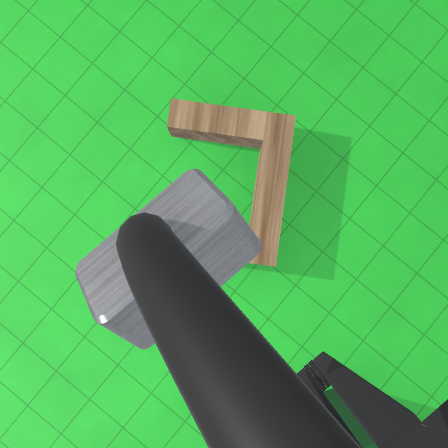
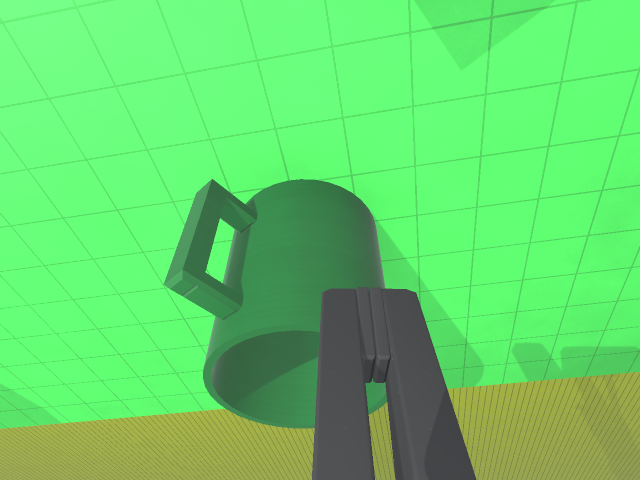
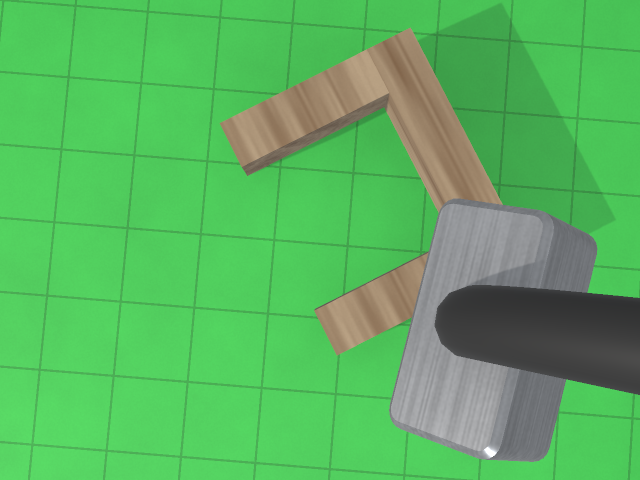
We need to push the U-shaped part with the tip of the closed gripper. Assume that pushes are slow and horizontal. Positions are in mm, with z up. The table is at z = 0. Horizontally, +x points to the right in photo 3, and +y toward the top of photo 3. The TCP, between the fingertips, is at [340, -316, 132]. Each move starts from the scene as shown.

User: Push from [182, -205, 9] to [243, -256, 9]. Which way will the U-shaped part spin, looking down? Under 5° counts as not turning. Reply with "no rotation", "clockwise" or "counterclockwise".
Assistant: counterclockwise

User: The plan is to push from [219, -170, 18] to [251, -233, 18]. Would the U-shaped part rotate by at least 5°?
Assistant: No

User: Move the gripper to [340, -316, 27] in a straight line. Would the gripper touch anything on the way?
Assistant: No

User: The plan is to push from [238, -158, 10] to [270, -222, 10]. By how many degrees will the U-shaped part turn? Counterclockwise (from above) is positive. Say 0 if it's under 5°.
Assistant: -13

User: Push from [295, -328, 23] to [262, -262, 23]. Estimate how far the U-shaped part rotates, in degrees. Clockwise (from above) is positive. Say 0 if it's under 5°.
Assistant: 0
